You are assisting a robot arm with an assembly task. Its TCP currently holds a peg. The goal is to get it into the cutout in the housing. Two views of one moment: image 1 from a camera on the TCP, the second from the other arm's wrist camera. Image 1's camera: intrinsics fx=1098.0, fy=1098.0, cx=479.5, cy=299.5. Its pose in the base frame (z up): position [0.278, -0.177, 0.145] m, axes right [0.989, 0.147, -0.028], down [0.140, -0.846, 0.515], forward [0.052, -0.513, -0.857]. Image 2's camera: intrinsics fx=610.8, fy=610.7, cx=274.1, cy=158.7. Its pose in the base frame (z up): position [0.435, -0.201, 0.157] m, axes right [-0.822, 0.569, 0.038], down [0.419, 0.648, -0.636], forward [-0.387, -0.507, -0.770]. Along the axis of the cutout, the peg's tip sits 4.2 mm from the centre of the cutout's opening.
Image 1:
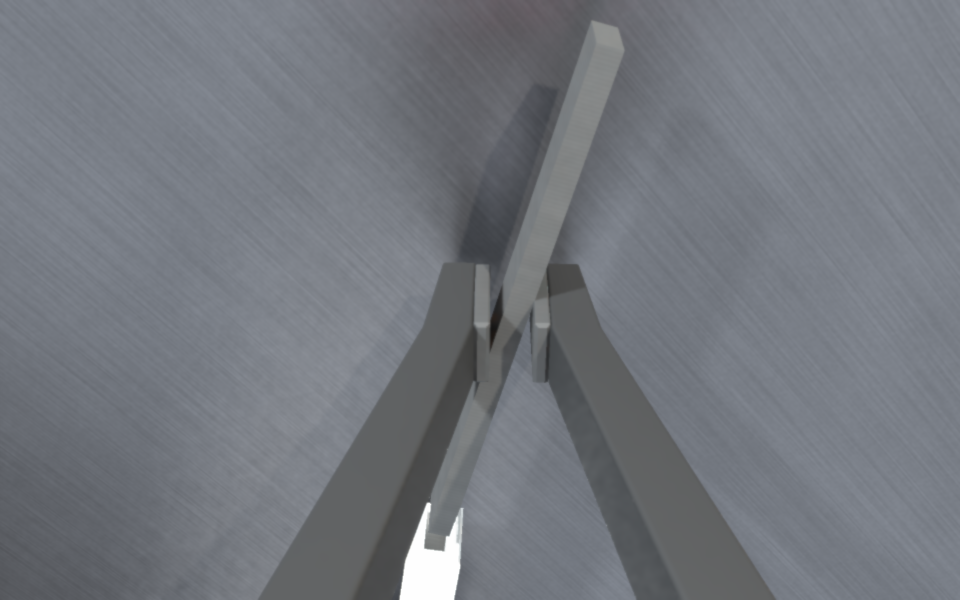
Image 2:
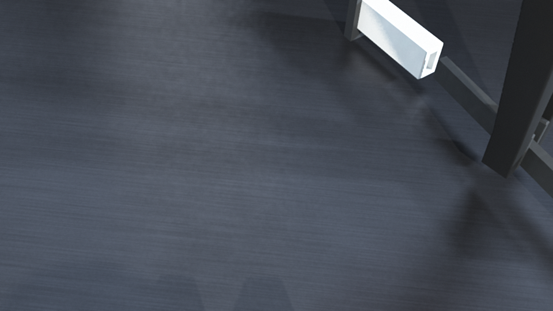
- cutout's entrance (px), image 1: [437, 531]
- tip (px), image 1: [440, 515]
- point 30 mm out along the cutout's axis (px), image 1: [462, 385]
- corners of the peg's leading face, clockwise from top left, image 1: [431, 495], [451, 499], [449, 537], [428, 532]
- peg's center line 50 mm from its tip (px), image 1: [528, 260]
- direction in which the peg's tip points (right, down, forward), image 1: [-0.27, 0.82, 0.51]
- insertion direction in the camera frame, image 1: [-0.15, 0.85, 0.51]
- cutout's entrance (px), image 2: [430, 62]
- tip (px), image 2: [439, 66]
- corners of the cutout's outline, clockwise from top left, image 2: [430, 54], [438, 50], [431, 69], [424, 73]
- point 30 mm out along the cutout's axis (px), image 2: [492, 111]
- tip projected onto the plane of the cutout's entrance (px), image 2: [431, 60]
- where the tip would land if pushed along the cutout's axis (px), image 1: [436, 534]
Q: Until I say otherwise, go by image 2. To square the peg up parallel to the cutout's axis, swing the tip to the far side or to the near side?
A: near side
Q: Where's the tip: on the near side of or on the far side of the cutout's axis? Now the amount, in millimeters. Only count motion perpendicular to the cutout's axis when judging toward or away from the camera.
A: near side, 0.6 mm
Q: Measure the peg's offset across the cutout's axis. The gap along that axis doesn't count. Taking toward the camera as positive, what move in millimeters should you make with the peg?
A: -0.6 mm
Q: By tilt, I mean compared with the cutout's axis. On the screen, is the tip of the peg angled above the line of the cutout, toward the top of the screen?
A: Yes
